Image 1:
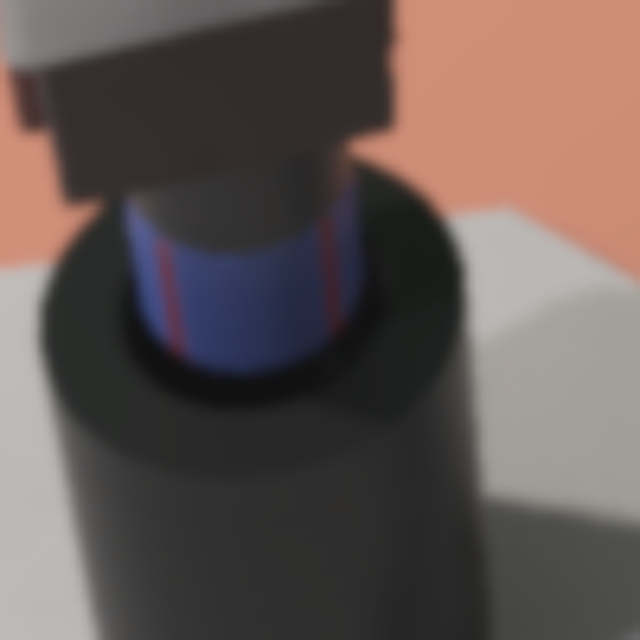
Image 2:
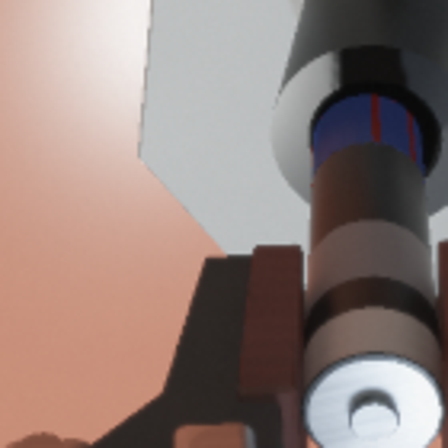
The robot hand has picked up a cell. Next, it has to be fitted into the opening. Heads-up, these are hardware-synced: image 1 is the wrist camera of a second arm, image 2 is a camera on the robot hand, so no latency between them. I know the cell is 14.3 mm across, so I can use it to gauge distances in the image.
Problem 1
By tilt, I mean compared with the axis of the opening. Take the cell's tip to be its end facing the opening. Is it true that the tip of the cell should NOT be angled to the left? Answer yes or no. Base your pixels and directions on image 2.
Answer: yes
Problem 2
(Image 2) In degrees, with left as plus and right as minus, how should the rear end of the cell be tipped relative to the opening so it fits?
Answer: +5°
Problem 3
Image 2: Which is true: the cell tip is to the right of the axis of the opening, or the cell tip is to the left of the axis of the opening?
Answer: Left
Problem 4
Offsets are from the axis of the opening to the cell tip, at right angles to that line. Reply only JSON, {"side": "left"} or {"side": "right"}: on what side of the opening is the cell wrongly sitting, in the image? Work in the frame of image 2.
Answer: {"side": "left"}
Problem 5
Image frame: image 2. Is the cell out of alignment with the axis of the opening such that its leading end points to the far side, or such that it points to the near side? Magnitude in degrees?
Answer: 1° to the far side
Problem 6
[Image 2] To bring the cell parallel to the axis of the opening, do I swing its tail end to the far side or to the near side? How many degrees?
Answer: 1° to the far side
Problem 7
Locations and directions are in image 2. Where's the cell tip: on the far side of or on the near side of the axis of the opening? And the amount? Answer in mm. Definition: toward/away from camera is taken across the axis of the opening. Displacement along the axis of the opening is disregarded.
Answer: 0.1 mm to the near side
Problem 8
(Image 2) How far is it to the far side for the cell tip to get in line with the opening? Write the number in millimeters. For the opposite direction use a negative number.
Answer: 0.1
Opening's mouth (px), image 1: (253, 300)
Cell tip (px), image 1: (252, 280)
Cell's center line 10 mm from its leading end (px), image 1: (240, 182)
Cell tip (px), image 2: (366, 140)
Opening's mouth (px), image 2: (375, 139)
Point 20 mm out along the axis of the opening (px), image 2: (363, 228)
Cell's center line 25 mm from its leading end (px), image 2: (369, 256)
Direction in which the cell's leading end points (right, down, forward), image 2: [-0.03, -0.38, 0.92]
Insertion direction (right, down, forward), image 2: [0.06, -0.38, 0.92]
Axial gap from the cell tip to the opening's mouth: 0.7 mm
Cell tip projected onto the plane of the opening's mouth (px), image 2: (367, 138)
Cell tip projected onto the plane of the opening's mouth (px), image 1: (253, 287)
